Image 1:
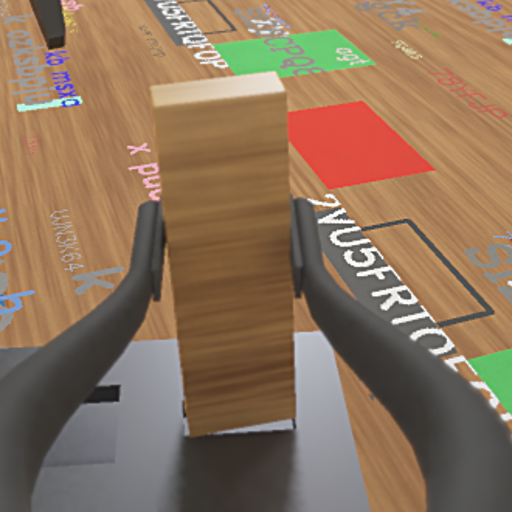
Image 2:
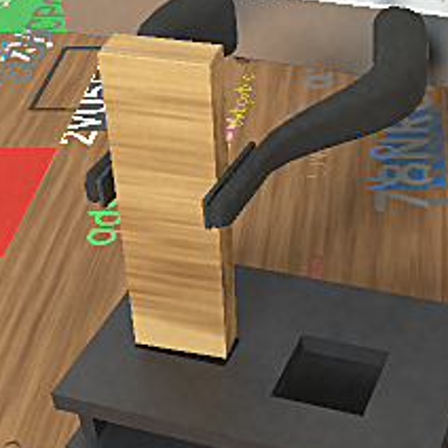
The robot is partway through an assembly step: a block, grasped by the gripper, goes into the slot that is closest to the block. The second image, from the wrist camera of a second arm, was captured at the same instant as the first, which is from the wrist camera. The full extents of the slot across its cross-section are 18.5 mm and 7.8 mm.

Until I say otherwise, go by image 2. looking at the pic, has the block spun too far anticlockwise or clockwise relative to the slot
anticlockwise
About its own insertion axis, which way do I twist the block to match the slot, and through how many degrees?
Clockwise, through 6.1 degrees.
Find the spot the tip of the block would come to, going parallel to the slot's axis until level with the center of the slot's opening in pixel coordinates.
(187, 341)
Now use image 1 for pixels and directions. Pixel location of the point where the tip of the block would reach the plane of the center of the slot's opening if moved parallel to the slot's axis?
(240, 415)
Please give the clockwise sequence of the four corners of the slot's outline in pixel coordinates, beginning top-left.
(182, 400), (291, 394), (296, 428), (182, 435)
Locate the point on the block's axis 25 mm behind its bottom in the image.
(231, 293)
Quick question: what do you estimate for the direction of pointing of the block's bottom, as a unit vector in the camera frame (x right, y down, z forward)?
[0.04, 0.88, 0.48]
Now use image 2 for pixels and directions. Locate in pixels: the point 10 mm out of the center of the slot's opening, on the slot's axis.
(181, 302)
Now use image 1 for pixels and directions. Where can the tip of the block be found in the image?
(240, 413)
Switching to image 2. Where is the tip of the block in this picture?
(186, 339)
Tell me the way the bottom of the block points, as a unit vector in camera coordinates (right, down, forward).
[0.00, 0.76, 0.65]
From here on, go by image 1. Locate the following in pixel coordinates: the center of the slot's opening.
(238, 414)
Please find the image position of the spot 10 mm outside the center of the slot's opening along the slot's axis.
(238, 368)
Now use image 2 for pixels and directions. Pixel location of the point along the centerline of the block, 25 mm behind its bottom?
(176, 232)
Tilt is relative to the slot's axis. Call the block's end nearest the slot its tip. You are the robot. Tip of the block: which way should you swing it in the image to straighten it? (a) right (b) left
a
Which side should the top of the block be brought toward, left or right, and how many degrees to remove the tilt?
Left, 2.5°
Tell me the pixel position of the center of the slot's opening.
(187, 343)
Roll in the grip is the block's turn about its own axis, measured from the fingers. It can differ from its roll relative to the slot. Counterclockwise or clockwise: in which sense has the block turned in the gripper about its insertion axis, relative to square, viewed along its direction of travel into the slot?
Counterclockwise
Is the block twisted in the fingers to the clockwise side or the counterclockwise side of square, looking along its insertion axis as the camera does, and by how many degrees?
the counterclockwise side, 8.6 degrees
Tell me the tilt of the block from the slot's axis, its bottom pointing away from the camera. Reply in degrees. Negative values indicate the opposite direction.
1.2
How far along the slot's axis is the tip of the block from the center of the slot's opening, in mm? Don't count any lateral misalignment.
0.6 mm
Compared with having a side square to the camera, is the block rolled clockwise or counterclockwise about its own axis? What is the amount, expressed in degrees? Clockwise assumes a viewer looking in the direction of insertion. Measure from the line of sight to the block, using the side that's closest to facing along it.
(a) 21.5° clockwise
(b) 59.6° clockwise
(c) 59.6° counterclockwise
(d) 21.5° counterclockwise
a
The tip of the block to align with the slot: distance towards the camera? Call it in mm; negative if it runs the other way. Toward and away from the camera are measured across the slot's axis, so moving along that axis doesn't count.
0.4
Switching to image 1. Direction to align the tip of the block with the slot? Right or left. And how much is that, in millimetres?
0.3 mm left
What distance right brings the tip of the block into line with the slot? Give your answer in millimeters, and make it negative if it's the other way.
-0.3
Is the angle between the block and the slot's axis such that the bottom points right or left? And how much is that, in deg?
2.7° right
